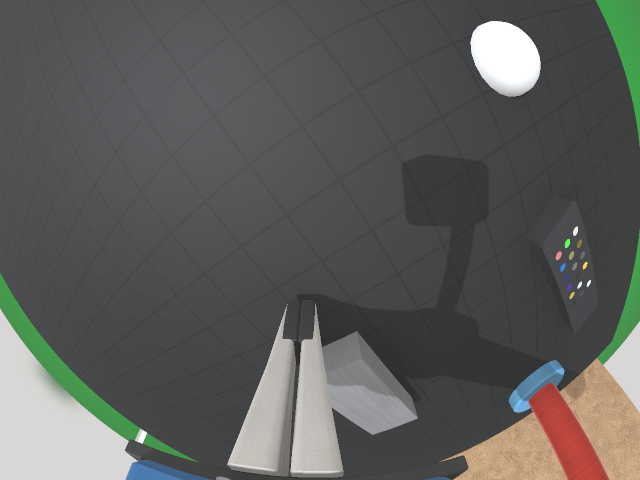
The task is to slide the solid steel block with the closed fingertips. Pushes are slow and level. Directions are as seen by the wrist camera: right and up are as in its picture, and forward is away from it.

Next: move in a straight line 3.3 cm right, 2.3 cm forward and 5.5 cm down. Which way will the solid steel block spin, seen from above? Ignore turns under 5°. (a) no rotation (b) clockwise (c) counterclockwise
a
